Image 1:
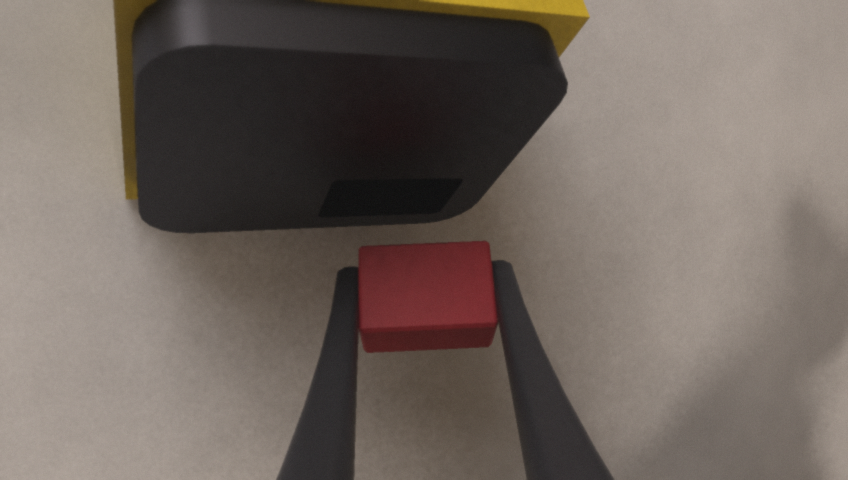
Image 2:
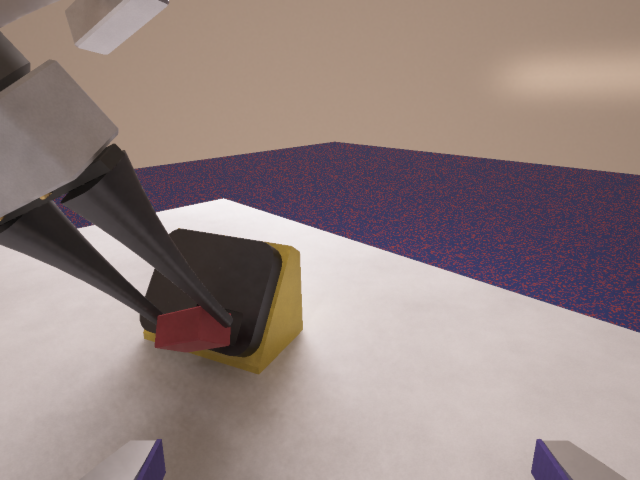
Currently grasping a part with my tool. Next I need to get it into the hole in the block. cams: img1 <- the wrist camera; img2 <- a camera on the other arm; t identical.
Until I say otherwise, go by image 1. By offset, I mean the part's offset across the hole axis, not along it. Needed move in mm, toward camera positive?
9 mm
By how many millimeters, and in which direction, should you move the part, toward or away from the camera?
9 mm toward the camera
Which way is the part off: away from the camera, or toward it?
away
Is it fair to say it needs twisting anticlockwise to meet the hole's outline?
No
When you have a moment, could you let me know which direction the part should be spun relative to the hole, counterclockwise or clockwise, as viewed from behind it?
Clockwise
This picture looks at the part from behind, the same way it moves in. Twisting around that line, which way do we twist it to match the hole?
Clockwise.
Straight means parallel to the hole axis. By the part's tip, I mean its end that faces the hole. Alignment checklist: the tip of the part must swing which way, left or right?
left
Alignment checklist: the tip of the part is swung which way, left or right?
right
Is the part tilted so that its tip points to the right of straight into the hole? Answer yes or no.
yes
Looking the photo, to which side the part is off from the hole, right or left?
Right
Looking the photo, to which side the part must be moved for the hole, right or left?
Left
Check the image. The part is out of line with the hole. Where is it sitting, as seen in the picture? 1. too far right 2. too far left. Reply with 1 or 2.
1
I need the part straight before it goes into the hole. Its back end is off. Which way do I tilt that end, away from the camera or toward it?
Away from the camera.
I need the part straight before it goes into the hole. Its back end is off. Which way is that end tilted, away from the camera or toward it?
Toward the camera.
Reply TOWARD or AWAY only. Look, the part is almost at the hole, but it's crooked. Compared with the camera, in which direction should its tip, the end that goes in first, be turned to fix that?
TOWARD
